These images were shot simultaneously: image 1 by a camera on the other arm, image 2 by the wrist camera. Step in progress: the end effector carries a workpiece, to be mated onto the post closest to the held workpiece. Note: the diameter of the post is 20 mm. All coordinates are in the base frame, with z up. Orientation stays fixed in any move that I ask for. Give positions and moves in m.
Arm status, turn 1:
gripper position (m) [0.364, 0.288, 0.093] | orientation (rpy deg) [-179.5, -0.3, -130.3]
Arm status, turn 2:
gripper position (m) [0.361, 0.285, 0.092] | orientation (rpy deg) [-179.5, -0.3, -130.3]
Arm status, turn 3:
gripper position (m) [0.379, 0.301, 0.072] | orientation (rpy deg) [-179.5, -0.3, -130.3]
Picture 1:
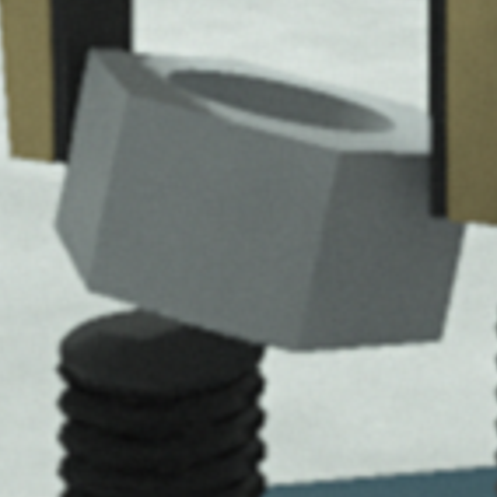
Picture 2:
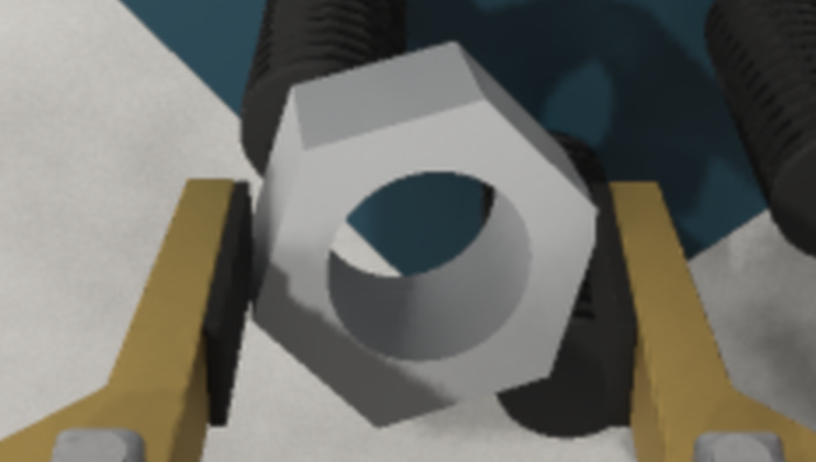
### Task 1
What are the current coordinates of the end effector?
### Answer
[0.379, 0.301, 0.072]
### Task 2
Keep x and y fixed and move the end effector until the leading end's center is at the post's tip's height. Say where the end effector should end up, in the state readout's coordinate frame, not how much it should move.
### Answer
[0.379, 0.301, 0.065]
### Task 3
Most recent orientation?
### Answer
[-179.5, -0.3, -130.3]
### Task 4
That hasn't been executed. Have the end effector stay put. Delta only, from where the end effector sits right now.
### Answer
[0.000, 0.000, 0.000]
